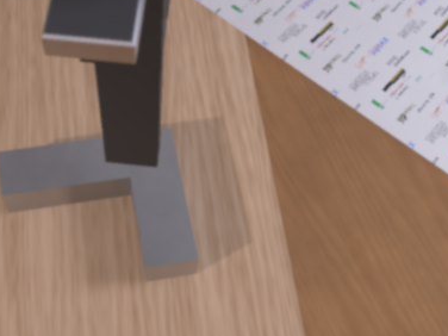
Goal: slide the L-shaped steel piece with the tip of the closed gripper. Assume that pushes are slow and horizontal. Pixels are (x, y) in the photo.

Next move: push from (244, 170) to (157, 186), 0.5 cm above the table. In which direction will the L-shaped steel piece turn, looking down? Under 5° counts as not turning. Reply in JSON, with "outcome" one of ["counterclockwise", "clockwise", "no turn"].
{"outcome": "no turn"}
